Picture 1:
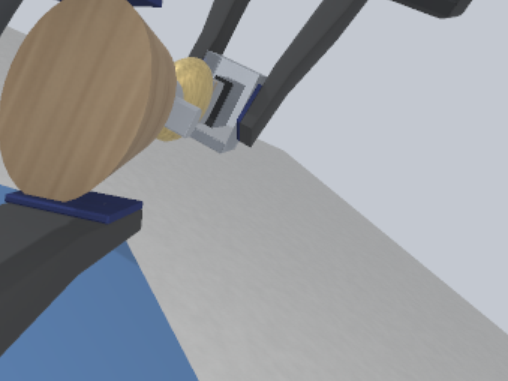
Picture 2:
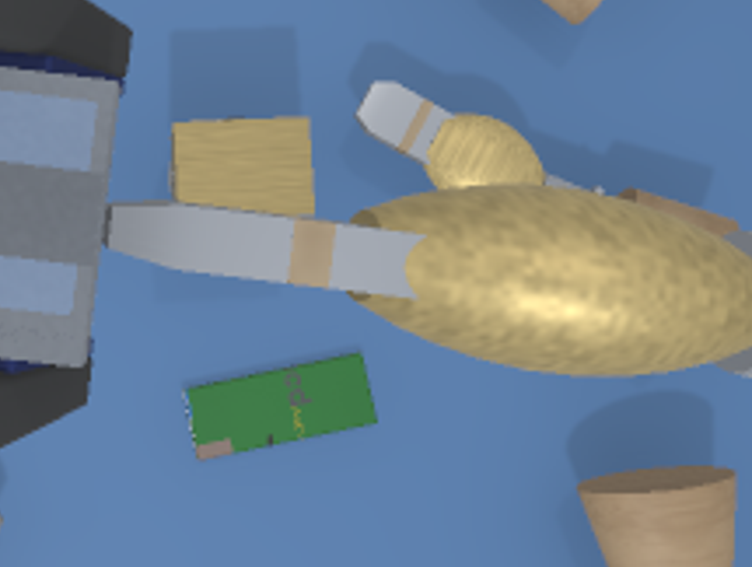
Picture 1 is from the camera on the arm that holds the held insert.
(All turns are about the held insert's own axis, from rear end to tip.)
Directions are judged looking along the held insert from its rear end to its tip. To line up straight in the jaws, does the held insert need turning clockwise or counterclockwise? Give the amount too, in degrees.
21.0 degrees counterclockwise
